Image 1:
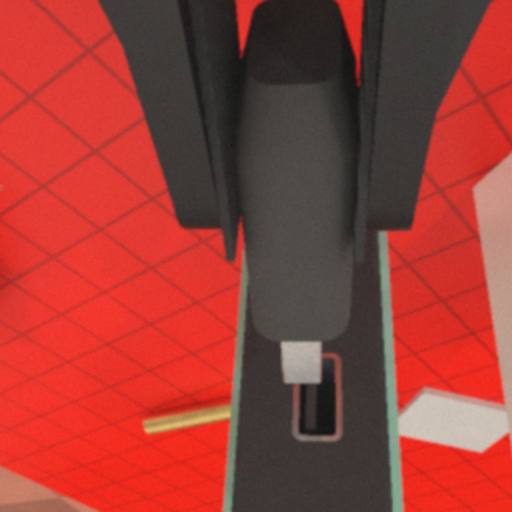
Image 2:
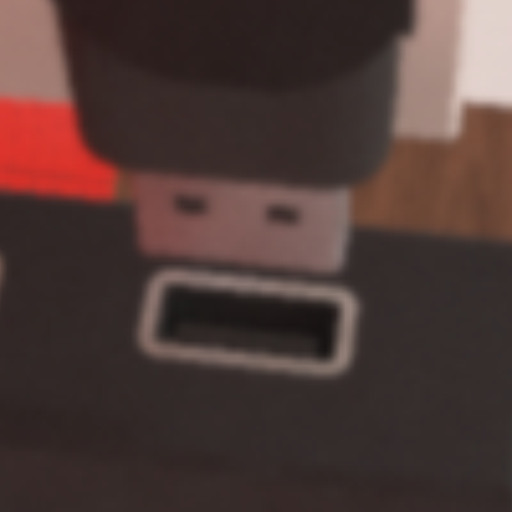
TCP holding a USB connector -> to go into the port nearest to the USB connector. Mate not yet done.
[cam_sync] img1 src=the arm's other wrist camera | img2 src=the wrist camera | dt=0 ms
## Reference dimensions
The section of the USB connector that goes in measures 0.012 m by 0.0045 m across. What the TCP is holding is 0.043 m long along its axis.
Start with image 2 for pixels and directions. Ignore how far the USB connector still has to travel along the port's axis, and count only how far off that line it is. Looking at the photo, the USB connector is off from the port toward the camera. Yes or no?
Yes
